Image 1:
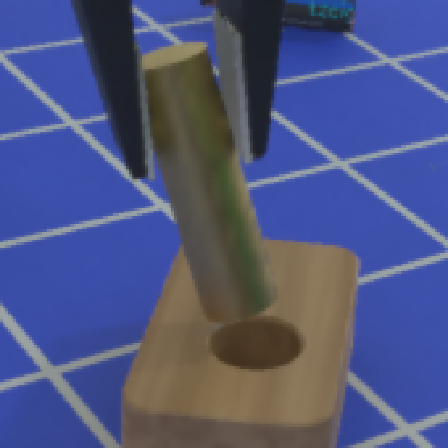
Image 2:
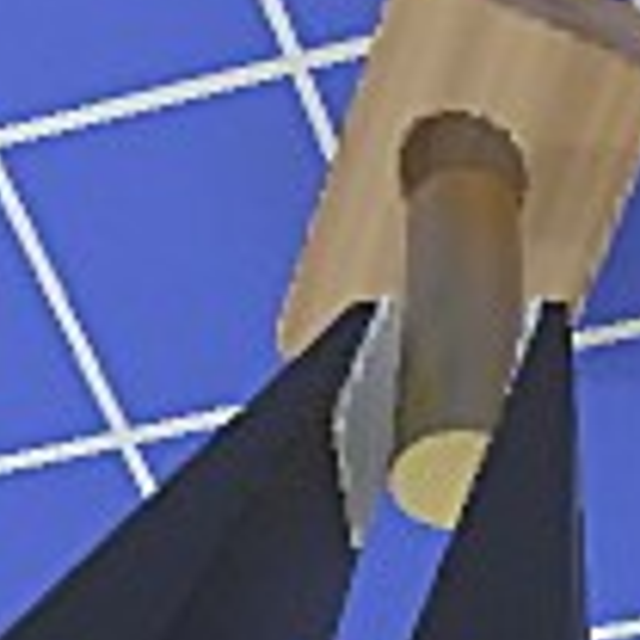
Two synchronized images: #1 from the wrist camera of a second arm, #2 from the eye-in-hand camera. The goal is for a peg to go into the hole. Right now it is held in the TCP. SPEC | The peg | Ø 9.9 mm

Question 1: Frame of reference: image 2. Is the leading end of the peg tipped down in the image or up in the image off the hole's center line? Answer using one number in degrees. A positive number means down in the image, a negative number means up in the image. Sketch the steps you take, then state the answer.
Leading end at (464, 215)
30 mm back along its center line: (460, 444)
If it were straight, that would be at (345, 371)
The difference has a component of 80.3 px down in the image
At about 11.82 px/mm, that's 80.3 / 11.82 = 6.8 mm
Its tail end leans asin(6.8 / 30) = 13° that way, so its leading end points up in the image
Final answer: -13
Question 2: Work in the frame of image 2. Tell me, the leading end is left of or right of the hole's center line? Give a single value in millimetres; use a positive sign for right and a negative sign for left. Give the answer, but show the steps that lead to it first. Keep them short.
Leading end at (464, 215), hole at (461, 173)
Gap along the axis ≈ 4.5 mm
Pushed straight in, it lands at (479, 196)
Its miss has a component of 16.1 px right
Scale that way ≈ 10.7 px/mm
Offset = 16.1 / 10.7 = 1.5 mm
Final answer: 1.5
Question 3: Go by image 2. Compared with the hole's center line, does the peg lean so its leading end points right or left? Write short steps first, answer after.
Leading end at (464, 215)
30 mm back along its center line: (460, 444)
If it were straight, that would be at (345, 371)
The difference has a component of 98.0 px right
At about 13.04 px/mm, that's 98.0 / 13.04 = 7.5 mm
Its tail end leans asin(7.5 / 30) = 14° that way, so its leading end points left
Final answer: left
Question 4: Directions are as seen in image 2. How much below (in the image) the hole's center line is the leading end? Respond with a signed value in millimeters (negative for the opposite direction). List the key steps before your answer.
Leading end at (464, 215), hole at (461, 173)
Gap along the axis ≈ 4.5 mm
Pushed straight in, it lands at (479, 196)
Its miss has a component of 22.3 px down in the image
Scale that way ≈ 10.18 px/mm
Offset = 22.3 / 10.18 = 2.2 mm
Final answer: 2.2
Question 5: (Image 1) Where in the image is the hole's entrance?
(255, 341)
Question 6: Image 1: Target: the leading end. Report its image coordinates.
(241, 304)
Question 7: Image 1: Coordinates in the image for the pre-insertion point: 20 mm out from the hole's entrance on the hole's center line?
(262, 205)
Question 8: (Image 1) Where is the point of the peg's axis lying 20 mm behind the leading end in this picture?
(198, 161)
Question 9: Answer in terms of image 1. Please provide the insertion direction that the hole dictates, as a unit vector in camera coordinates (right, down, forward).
[-0.10, 0.90, 0.41]
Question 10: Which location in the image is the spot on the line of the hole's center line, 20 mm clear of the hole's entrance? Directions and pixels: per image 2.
(388, 263)
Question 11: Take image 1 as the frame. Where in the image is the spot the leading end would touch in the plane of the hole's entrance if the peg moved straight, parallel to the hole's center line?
(240, 333)
